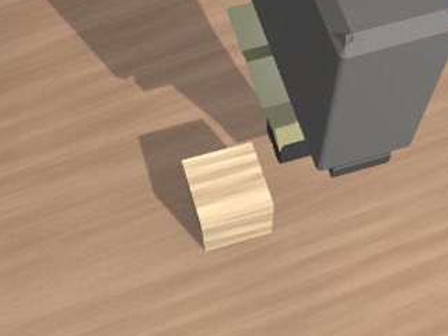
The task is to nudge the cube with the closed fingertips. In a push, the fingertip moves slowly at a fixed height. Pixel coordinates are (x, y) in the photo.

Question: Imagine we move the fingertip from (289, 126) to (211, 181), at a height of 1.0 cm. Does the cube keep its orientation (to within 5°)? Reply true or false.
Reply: false
